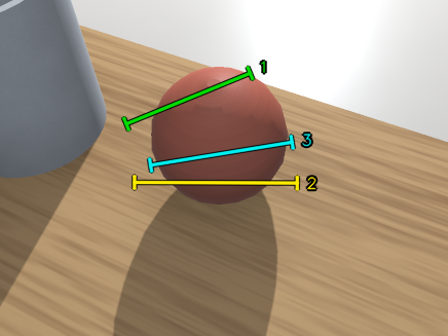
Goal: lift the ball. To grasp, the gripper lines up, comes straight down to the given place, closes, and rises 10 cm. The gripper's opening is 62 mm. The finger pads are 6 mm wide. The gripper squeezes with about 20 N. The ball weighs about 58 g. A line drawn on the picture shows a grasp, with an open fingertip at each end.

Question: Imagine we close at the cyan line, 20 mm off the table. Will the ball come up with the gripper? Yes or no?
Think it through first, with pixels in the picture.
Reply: Open fingertips: [150, 165] and [292, 142]
Way in: clear.
The fingers overlap it by 37 mm from their tips.
Width at the pads: 56 mm
Once gripped, the pads press on it head-on.
Weight: about 58 g
Center of mass: [219, 136], 2 mm horizontally from the middle of where it's gripped
The pads can hold that.
Answer: Yes
